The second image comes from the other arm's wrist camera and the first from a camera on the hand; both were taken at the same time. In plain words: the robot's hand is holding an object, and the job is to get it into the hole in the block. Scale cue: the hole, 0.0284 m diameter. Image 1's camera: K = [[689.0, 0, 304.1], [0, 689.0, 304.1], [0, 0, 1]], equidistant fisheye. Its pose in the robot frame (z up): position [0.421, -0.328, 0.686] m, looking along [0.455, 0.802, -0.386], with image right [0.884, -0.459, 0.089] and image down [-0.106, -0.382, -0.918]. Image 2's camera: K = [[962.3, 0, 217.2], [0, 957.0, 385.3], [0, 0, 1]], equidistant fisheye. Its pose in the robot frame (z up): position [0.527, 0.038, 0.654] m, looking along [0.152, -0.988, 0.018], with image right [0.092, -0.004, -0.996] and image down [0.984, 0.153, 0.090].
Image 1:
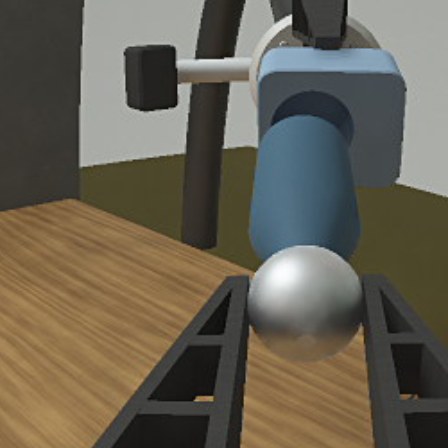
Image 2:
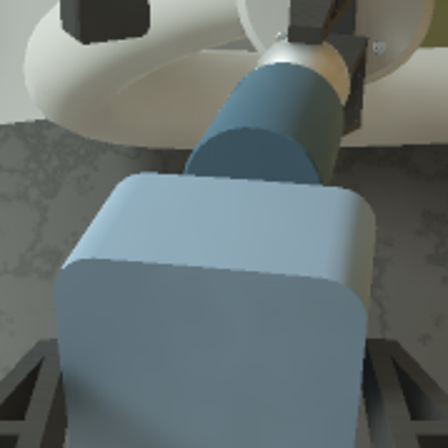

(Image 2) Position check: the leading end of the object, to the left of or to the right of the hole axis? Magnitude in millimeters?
left, 3.1 mm
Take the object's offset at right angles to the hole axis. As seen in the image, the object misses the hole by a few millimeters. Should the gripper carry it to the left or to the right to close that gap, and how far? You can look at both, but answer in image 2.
To the right, 3.1 mm
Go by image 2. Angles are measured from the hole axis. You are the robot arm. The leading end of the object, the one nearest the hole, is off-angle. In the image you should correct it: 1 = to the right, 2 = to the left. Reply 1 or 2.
1
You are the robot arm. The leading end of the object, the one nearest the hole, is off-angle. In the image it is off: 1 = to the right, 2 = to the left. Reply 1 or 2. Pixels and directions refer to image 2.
2
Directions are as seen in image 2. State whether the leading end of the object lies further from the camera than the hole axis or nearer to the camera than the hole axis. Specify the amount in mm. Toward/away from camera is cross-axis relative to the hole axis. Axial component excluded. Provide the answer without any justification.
nearer, 2.3 mm
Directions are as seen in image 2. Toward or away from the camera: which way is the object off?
Toward the camera
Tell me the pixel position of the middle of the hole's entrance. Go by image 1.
[312, 130]
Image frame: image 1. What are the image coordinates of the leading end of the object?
[303, 157]
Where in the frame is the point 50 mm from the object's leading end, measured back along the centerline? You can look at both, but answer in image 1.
[304, 245]
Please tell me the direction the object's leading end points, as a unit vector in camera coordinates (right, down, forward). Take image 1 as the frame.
[-0.01, -0.60, 0.80]
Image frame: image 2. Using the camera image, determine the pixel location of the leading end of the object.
[252, 191]
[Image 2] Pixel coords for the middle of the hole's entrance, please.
[239, 278]
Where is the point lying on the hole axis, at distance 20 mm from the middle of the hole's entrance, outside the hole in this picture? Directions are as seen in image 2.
[256, 227]
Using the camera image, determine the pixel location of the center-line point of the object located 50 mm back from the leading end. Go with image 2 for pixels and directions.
[289, 110]
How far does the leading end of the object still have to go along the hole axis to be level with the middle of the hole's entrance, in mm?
28.8 mm
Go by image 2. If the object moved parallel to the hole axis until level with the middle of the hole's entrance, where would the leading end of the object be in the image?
[226, 261]
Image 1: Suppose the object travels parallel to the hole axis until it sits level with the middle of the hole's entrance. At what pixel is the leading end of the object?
[303, 123]
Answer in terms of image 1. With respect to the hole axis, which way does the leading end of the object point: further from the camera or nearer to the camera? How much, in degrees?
nearer, 2 degrees
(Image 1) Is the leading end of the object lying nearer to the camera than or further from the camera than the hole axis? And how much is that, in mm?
nearer, 2.4 mm
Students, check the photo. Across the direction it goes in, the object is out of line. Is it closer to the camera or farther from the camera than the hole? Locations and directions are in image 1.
Closer
